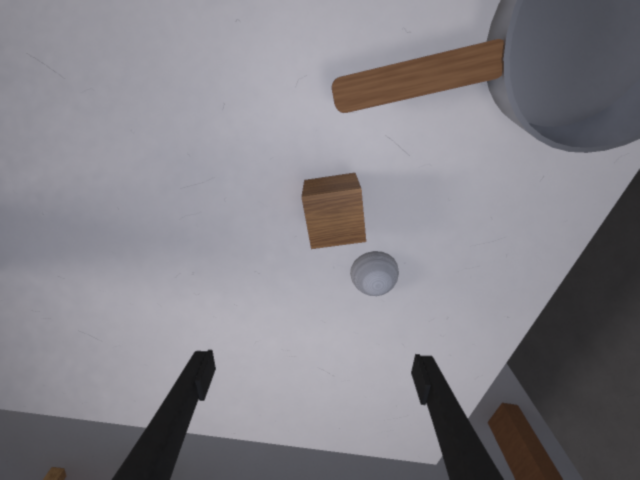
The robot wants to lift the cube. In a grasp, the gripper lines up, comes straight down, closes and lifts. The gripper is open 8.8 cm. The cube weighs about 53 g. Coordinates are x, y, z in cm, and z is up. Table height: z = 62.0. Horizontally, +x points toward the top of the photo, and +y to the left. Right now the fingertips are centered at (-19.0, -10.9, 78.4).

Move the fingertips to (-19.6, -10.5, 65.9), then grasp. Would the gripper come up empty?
Yes

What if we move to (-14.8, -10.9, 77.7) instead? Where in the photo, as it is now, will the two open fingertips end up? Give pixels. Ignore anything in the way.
(203, 271) and (422, 276)

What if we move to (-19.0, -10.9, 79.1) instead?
(209, 372) and (416, 376)
